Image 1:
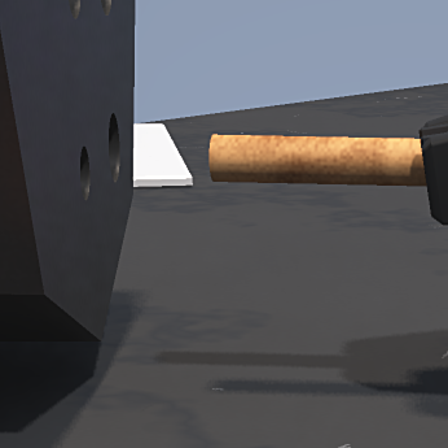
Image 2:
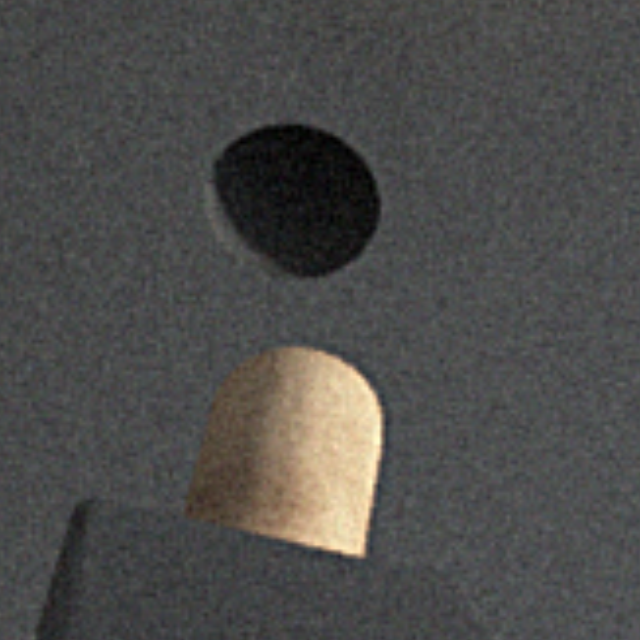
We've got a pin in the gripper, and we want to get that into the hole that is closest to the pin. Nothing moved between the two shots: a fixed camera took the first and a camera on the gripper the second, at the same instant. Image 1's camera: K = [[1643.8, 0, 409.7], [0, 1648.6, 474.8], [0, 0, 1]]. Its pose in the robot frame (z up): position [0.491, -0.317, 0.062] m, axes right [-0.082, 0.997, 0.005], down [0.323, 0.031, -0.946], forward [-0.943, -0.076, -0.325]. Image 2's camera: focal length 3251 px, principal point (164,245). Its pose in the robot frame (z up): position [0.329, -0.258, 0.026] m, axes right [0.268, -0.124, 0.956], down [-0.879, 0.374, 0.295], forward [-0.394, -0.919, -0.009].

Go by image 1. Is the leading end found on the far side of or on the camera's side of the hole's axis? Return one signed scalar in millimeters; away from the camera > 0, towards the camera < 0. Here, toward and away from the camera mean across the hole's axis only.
-0.6
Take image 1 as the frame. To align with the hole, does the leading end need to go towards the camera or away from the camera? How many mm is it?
away, 0.6 mm
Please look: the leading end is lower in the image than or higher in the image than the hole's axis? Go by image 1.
higher
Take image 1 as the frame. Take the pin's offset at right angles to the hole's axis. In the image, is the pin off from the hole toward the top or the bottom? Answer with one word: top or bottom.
top
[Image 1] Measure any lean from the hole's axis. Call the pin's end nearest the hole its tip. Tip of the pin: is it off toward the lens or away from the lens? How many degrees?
Away from the lens, 5.0°
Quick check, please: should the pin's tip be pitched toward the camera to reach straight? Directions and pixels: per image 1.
Yes
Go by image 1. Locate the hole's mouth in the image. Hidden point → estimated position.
(85,173)
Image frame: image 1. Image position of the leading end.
(213,158)
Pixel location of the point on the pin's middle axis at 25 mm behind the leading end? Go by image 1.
(407,162)
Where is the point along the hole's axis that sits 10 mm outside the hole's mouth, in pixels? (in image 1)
(162,173)
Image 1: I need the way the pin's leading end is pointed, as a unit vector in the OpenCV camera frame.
[-1.00, -0.03, 0.07]
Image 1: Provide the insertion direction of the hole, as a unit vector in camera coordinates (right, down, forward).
[-1.00, 0.00, -0.01]
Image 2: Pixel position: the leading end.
(295,425)
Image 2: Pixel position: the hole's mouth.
(292,202)
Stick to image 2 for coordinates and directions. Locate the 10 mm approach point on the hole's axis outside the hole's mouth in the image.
(261,323)
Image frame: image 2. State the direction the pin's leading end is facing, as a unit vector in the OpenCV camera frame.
[0.13, -0.38, 0.92]
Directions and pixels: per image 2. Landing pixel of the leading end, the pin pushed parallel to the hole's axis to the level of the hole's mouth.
(344,211)
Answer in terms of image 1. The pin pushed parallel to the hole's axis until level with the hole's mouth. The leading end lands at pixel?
(83,157)
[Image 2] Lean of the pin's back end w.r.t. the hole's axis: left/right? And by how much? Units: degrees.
right, 0.1°
